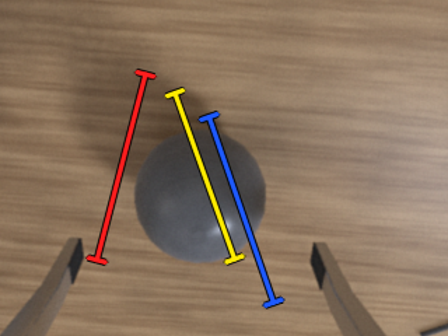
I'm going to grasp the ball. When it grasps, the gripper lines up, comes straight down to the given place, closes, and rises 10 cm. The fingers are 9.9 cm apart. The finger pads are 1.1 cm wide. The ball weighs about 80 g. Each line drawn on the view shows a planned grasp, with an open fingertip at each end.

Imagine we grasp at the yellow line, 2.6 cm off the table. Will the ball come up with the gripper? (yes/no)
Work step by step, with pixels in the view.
Open fingertips: [174, 93] and [234, 259]
Way in: clear.
The fingers overlap it by 3.7 cm from their tips.
Width at the pads: 6.3 cm
Once gripped, the pads press on it head-on.
Weight: about 80 g
Center of mass: [200, 194], 0.5 cm horizontally from the middle of where it's gripped
The pads can hold that.
Answer: yes
